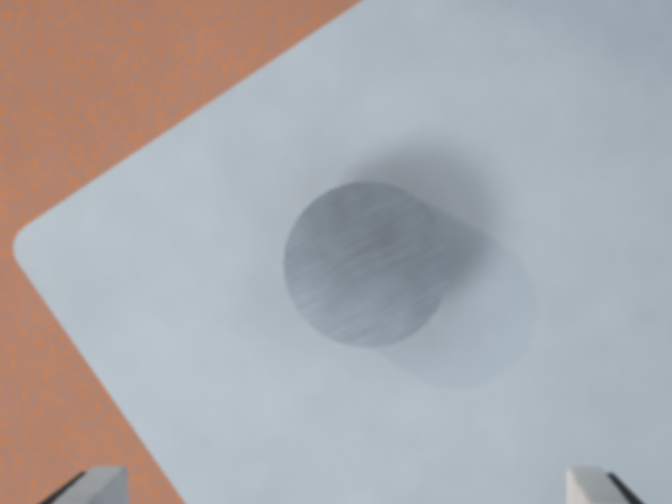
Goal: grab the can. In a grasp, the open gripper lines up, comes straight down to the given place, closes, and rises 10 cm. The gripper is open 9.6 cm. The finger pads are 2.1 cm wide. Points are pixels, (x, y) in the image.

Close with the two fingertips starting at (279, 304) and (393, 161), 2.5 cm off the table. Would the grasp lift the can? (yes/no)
yes
